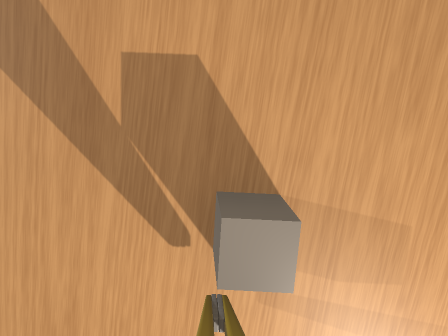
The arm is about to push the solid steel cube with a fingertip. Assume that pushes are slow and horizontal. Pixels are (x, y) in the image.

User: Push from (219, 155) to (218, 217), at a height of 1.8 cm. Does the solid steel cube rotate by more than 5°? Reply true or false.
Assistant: true

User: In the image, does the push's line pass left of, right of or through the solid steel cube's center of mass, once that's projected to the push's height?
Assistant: Left of it

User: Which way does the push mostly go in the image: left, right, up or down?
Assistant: down
